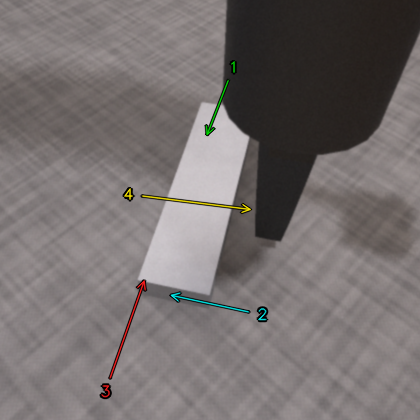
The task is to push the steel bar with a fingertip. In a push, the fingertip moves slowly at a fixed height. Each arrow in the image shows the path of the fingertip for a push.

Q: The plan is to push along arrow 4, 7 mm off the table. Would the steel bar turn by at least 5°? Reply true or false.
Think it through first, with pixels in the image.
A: The push goes from [142, 195] to [250, 209].
In the image, it goes mostly right.
The center of mass is at [205, 192].
The push's line passes below the center of mass.
Pushing right, below the center of mass, turns it counterclockwise.
Answer: true
